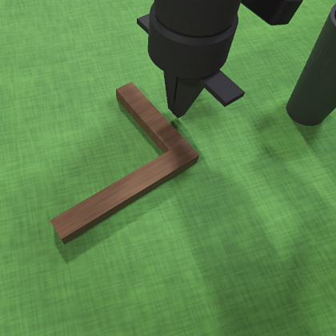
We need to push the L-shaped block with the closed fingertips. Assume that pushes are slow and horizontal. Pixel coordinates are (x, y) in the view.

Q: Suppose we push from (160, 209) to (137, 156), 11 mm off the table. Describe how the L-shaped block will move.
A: It slides along with almost no turn.
